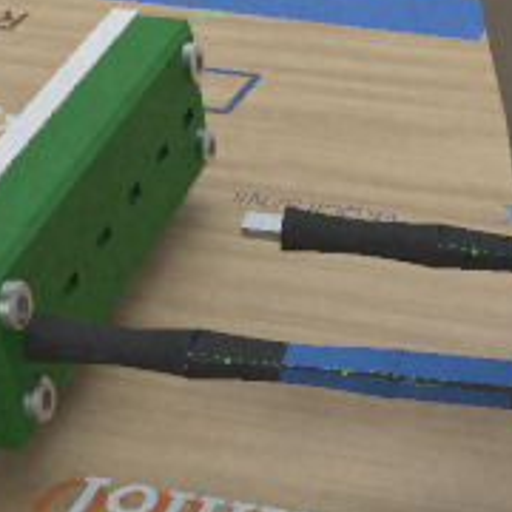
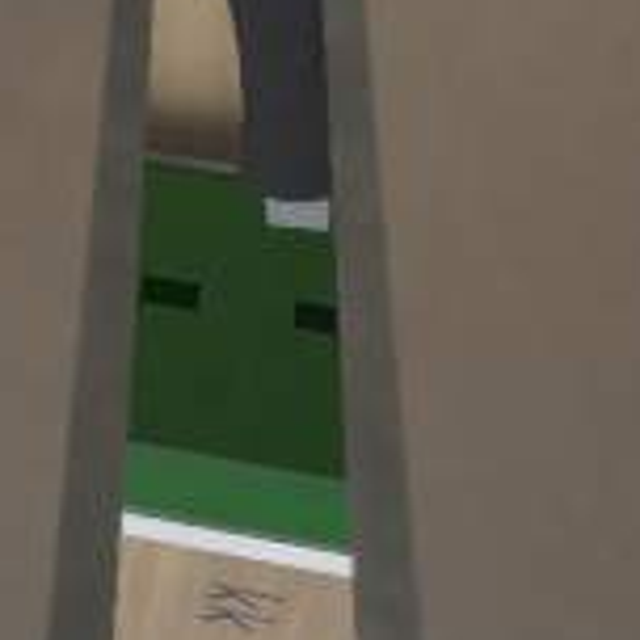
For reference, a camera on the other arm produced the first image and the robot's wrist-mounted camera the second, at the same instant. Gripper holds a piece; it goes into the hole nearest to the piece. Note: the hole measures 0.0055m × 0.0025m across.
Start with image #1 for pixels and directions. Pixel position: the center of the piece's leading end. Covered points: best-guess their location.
(244, 224)
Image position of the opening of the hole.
(104, 239)
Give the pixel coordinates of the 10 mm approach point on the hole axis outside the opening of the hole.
(165, 244)
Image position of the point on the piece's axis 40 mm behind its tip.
(498, 252)
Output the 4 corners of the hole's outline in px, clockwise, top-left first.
(109, 223), (111, 237), (99, 254), (96, 240)
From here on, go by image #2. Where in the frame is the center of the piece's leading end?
(300, 217)
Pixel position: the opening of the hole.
(324, 317)
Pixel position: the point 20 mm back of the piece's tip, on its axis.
(285, 44)
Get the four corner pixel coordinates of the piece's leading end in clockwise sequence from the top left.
(272, 204), (332, 210), (329, 231), (268, 225)
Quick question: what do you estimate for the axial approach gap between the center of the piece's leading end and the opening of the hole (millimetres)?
22.5 mm
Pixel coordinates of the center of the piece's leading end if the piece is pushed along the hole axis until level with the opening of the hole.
(292, 351)
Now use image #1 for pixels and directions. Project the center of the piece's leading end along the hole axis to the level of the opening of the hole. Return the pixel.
(106, 212)
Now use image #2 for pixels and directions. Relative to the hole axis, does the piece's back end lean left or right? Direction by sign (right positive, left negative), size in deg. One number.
-5
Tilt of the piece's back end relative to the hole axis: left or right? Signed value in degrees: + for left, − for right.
5
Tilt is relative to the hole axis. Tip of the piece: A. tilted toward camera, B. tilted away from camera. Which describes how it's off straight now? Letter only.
A
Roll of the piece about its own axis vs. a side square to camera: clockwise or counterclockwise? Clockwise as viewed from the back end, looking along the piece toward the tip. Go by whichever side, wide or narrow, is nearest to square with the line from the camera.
clockwise
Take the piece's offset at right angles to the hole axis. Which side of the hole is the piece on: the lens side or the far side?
the lens side
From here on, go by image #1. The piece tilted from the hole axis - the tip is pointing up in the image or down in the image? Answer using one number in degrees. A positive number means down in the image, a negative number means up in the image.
-1
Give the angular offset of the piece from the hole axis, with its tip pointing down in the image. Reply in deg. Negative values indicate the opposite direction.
-1
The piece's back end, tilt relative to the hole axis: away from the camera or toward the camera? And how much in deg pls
away, 7°
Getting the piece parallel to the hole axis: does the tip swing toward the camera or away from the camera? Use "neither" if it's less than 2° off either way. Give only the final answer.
away
